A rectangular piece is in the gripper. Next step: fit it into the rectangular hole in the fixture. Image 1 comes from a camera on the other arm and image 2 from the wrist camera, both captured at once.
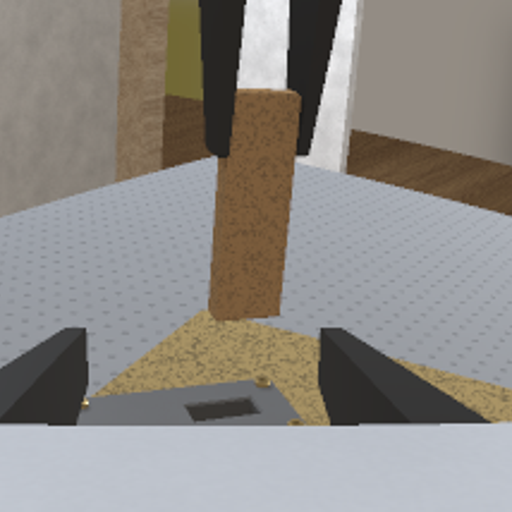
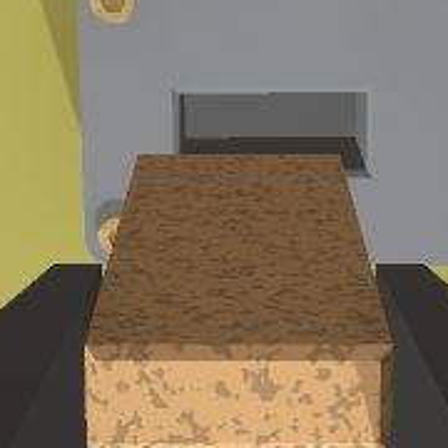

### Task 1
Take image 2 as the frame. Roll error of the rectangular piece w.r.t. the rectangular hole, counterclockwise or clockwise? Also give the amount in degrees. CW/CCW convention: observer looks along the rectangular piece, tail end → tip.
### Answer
1 degree clockwise
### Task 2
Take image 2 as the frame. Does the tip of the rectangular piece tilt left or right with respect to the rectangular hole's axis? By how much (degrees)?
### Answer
0 degrees
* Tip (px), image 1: [243, 315]
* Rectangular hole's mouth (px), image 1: [223, 408]
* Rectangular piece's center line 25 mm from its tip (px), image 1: [248, 253]
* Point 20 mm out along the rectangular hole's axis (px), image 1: [226, 364]
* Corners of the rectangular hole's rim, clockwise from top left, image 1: [185, 405], [250, 397], [261, 412], [194, 420]
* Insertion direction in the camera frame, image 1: [-0.06, 0.89, 0.45]
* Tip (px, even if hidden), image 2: [238, 188]
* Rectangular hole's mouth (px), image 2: [273, 133]
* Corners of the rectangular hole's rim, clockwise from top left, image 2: [178, 94], [367, 92], [367, 171], [179, 173]
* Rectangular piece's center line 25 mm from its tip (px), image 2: [238, 233]
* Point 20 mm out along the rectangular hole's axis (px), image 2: [275, 159]
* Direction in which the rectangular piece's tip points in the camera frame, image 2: [0.00, -0.27, 0.96]
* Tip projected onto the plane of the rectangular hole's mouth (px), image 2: [238, 131]
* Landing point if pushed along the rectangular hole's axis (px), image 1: [235, 407]
